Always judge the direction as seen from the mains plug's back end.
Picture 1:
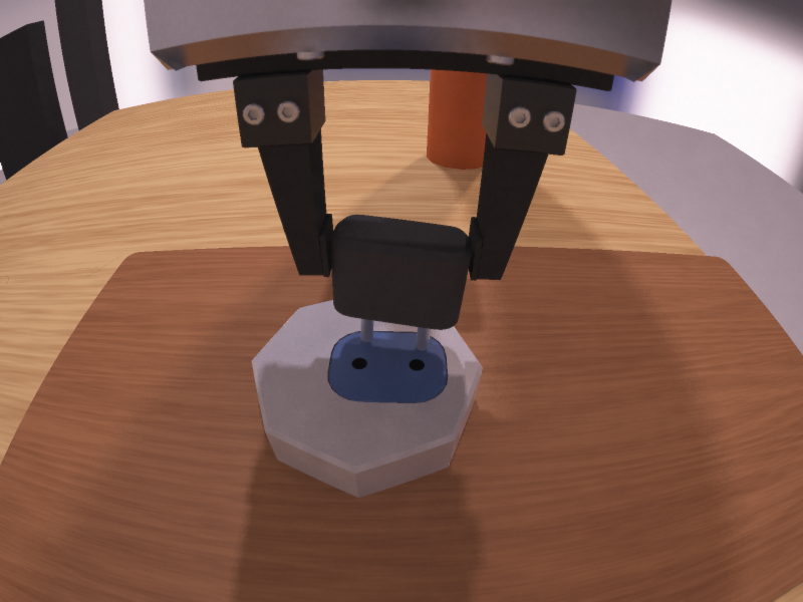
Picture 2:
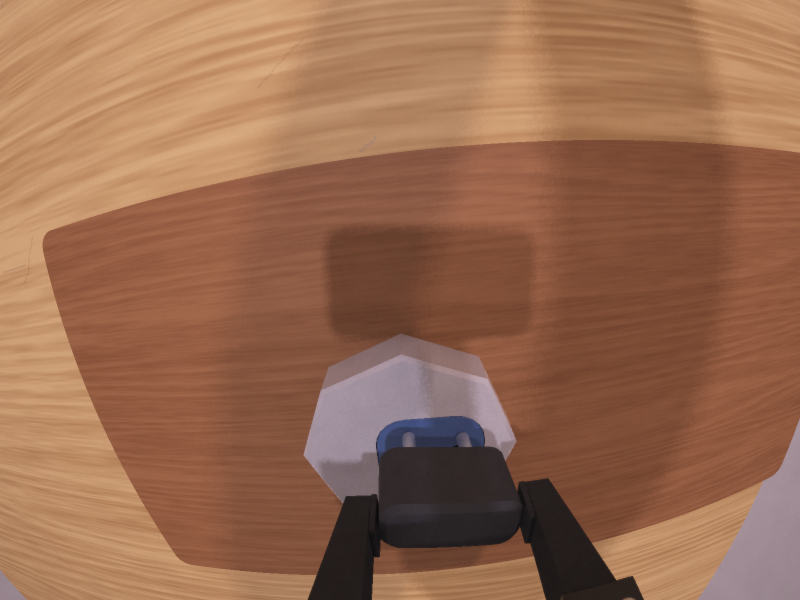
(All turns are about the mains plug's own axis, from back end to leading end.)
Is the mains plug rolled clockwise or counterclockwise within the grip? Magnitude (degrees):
clockwise, 8°
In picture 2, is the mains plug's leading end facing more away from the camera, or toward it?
away
